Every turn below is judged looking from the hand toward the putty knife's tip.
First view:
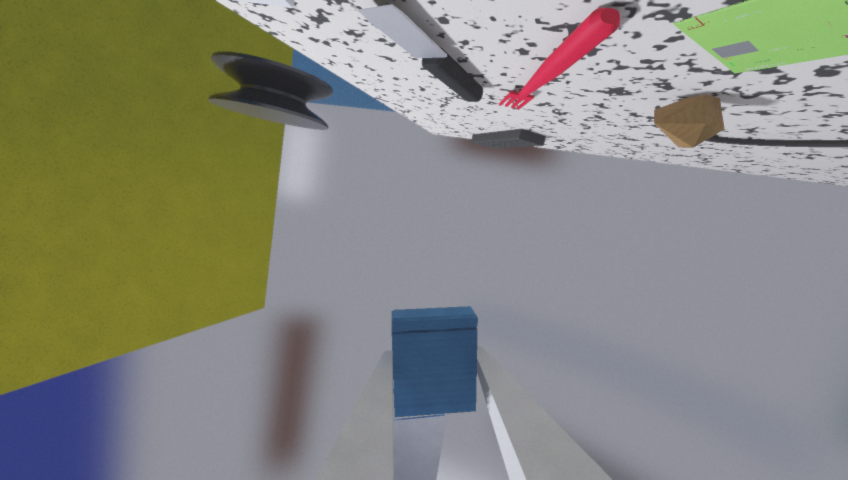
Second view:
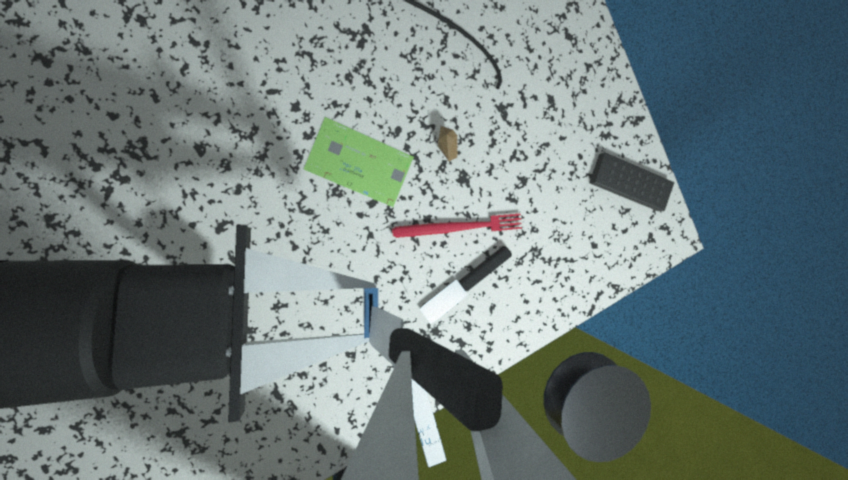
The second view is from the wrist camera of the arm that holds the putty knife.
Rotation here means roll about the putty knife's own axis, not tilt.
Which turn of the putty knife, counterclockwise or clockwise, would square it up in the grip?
counterclockwise
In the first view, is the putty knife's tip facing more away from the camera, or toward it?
toward
